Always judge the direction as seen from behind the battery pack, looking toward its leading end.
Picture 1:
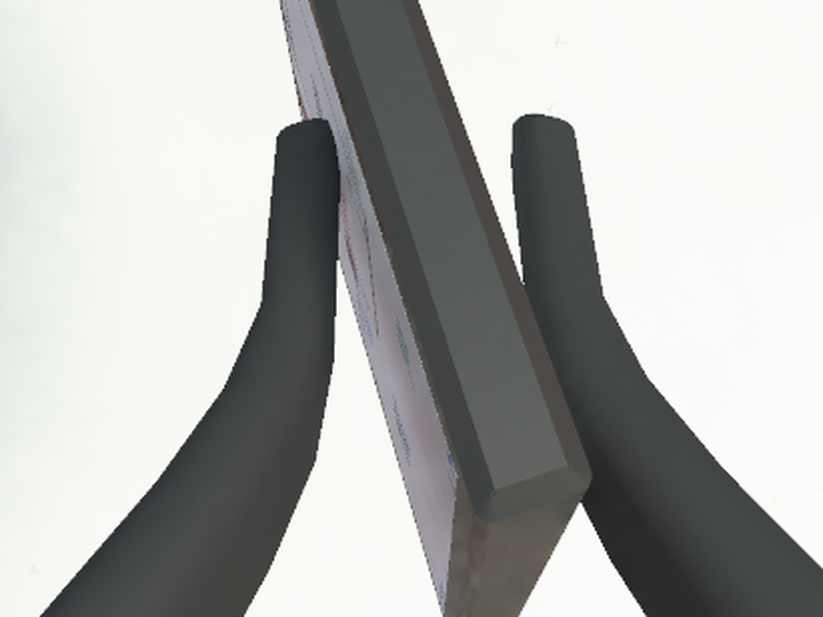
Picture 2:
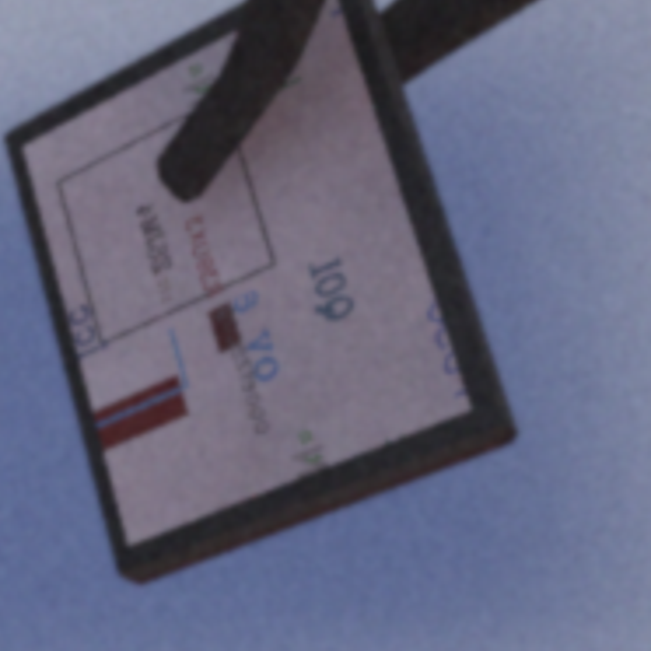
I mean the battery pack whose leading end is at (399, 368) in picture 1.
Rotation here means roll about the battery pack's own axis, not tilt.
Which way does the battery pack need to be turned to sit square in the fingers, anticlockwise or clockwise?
Clockwise
